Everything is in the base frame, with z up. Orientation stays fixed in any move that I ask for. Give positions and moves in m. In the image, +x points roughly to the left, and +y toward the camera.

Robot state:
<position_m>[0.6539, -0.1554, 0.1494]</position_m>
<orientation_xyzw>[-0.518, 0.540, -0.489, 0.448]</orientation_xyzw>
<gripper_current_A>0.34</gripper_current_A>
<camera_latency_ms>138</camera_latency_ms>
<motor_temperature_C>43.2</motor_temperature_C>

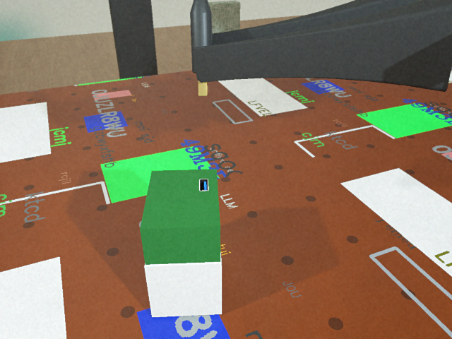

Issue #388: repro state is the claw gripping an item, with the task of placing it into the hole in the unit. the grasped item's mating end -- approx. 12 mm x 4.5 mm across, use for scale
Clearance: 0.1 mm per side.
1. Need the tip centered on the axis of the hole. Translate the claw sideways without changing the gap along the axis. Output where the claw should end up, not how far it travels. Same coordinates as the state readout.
[0.6553, -0.1544, 0.1494]
